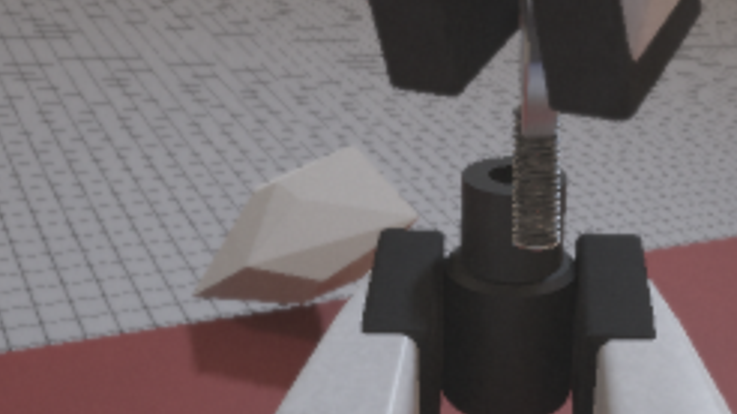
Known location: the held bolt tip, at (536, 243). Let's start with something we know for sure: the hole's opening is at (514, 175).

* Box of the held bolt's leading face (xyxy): [511, 235, 560, 250]
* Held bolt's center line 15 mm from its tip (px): (536, 59)
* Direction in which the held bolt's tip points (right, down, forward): [0.00, 0.99, 0.16]

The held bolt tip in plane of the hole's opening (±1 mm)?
Yes
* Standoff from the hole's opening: 0 mm
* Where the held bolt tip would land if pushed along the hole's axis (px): (536, 247)
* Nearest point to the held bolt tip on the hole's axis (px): (514, 171)

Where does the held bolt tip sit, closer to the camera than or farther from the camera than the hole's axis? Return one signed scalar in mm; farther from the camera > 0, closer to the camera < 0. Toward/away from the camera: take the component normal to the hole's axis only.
-16

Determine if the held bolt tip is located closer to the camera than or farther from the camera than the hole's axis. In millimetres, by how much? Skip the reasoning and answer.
Closer, 16 mm

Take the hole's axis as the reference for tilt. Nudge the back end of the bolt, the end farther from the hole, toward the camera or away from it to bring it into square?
Toward the camera

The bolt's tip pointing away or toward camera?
toward

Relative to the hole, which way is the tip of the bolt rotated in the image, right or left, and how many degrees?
Right, 2 degrees

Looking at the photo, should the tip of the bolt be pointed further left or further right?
It should be pointed further left.
